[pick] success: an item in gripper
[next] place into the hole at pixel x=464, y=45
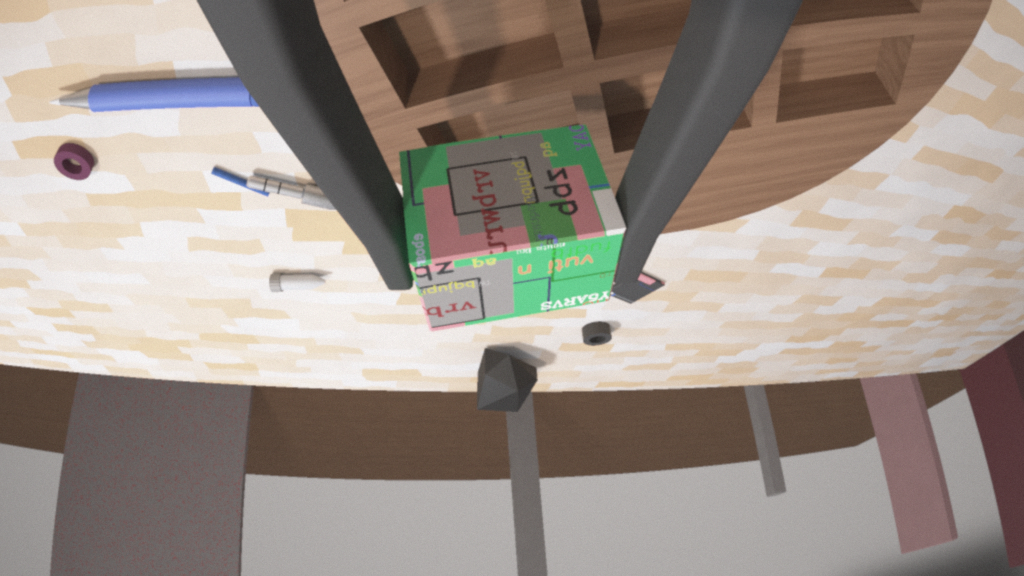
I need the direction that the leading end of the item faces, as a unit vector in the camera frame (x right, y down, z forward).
[-0.19, -0.83, 0.53]
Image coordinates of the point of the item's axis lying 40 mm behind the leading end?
[519, 278]
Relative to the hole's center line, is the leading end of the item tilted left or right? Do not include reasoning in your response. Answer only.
Left
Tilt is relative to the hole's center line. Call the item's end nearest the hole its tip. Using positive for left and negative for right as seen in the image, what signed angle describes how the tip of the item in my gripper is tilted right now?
7°
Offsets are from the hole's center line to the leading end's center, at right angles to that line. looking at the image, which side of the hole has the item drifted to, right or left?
right
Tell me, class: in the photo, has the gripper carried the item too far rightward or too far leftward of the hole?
It has carried it too far rightward.
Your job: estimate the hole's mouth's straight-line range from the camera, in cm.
20.2 cm
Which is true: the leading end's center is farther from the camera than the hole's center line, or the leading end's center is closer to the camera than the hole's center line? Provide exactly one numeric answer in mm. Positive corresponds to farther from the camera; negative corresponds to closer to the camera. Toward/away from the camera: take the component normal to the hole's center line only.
23.8
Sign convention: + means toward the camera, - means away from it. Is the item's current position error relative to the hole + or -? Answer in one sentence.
The error is -.
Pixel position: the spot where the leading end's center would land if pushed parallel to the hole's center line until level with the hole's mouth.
[490, 96]
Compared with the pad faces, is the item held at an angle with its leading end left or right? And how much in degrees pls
Left, 9°
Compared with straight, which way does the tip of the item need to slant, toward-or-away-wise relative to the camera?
Toward the camera
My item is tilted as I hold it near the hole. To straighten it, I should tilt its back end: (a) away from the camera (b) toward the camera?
a
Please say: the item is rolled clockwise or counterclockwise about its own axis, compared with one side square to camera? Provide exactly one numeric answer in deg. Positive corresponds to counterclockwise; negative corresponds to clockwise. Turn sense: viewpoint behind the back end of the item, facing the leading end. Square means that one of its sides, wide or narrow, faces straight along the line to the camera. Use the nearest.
-6
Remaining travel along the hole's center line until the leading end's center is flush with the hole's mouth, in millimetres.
39.0 mm
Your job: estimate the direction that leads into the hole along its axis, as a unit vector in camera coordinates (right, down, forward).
[-0.07, -0.86, 0.51]
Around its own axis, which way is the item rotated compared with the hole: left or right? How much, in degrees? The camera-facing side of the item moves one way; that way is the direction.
Right, 15°
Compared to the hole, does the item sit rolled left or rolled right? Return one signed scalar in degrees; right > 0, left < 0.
15
